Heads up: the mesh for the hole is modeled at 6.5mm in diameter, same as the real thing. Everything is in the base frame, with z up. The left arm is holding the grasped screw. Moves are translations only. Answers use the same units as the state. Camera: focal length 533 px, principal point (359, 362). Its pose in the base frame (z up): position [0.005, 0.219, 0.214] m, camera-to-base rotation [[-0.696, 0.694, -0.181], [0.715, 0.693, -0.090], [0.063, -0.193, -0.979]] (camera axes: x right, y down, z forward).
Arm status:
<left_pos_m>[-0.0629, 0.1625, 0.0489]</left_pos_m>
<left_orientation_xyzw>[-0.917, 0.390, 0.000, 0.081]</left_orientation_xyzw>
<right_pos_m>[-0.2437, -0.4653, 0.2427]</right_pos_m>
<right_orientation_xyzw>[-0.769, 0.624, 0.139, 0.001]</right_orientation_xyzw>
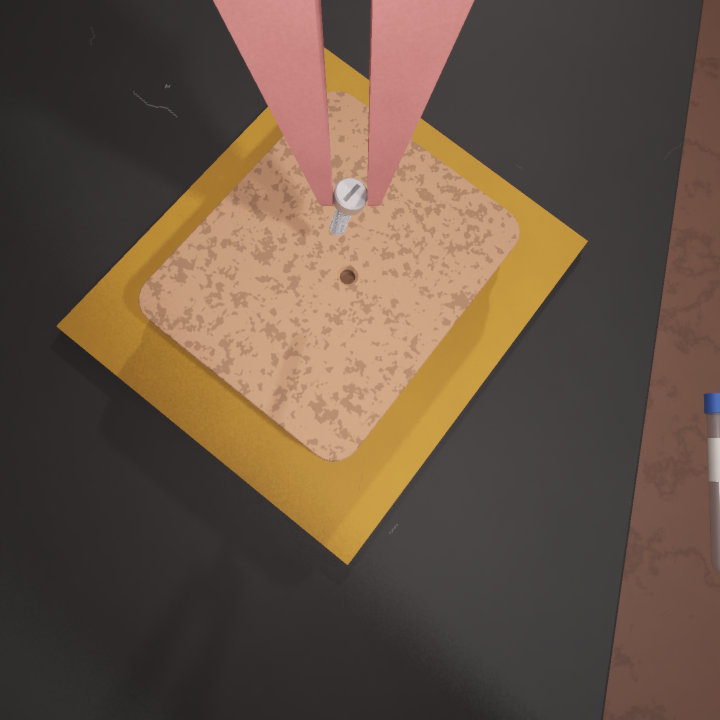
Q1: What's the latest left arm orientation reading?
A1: [-0.917, 0.390, 0.000, 0.081]
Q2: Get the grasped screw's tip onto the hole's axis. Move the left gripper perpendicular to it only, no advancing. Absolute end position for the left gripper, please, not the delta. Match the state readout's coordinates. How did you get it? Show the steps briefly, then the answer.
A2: Now at [-0.0629, 0.1625, 0.0489]
Move by [0.0040, 0.0109, 0.0000]
x: -0.0629 + 0.0040 = -0.0589
y: 0.1625 + 0.0109 = 0.1734
z: 0.0489 + 0.0000 = 0.0489
Final answer: [-0.0589, 0.1734, 0.0489]
